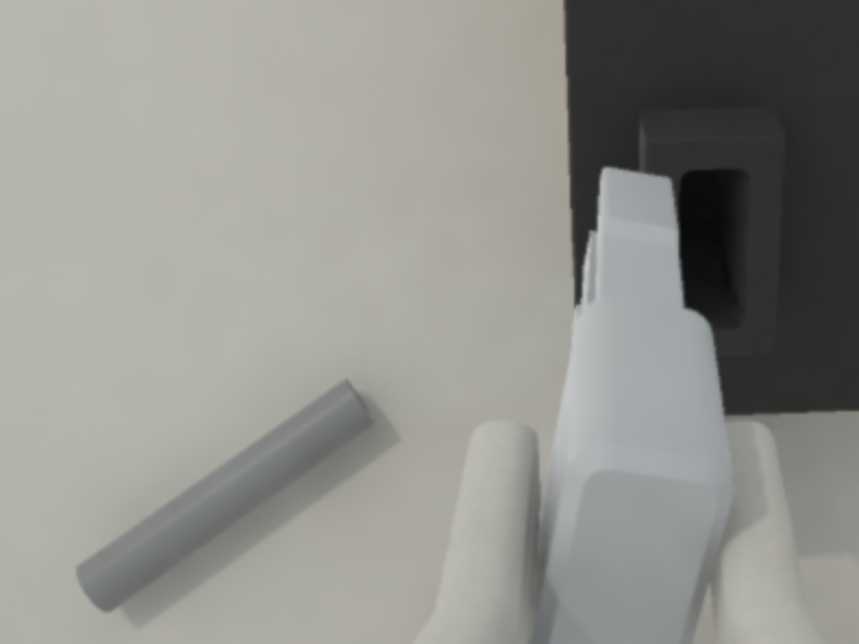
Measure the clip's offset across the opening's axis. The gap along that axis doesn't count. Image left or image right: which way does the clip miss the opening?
Image left
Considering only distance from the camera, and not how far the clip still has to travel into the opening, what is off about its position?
It is too close to the camera
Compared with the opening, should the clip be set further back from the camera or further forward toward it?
Further back
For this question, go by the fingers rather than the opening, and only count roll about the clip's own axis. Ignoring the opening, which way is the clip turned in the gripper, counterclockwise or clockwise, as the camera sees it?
It's turned clockwise in the gripper.
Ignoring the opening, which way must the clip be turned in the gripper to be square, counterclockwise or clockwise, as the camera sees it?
It must be turned counterclockwise in the gripper.
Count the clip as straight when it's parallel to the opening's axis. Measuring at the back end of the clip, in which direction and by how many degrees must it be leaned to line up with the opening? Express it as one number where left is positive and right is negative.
-3°
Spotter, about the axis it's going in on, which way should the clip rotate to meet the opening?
Counterclockwise
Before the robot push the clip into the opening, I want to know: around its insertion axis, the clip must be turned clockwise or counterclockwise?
Counterclockwise
